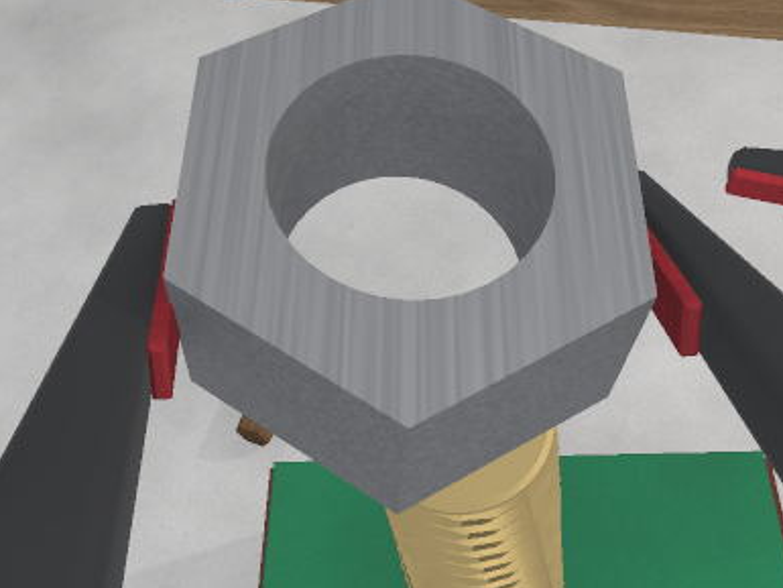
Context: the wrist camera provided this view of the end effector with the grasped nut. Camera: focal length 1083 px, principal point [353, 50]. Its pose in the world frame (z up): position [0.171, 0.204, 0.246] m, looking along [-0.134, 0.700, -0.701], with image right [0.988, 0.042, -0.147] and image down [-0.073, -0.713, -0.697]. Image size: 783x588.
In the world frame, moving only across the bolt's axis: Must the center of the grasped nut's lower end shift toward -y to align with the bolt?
no

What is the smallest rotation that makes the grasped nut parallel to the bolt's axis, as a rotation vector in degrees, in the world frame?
[-5, -9, 0]

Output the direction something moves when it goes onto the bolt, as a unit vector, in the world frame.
[0.00, 0.00, -1.00]

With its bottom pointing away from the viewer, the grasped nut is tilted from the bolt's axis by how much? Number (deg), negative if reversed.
6.5

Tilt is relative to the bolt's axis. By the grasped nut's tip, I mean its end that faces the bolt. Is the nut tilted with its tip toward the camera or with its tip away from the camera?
It's tilted 6.5° with its tip away from the camera.

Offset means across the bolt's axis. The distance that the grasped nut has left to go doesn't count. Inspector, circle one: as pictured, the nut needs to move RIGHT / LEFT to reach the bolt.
Right

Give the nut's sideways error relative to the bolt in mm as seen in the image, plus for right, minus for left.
-3 mm

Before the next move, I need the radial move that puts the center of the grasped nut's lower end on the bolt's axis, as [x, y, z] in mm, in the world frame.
[3.1, 1.5, 0.0]

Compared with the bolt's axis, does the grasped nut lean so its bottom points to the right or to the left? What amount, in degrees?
8.2° left

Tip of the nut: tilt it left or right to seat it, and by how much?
Right by 8.2°

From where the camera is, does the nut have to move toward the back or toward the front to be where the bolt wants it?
back

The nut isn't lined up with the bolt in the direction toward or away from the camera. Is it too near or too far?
Too near

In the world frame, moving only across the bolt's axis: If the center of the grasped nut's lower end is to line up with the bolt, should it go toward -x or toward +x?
+x

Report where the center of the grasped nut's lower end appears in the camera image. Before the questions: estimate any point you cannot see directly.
[399, 281]

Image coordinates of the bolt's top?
[457, 413]

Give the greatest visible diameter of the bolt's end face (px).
181

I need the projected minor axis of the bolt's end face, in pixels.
171

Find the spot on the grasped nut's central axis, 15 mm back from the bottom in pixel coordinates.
[406, 200]

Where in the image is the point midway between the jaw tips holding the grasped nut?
[393, 205]

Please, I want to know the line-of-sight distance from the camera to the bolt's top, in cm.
13.8 cm

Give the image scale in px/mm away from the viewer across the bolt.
7.9

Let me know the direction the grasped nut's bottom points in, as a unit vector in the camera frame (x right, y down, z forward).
[-0.01, 0.64, 0.77]

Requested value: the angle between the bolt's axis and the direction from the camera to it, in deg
26.3

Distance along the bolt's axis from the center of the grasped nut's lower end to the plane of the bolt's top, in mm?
32 mm

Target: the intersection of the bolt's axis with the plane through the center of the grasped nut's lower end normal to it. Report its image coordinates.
[431, 266]

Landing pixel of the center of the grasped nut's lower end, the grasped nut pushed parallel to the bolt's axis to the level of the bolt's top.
[431, 426]
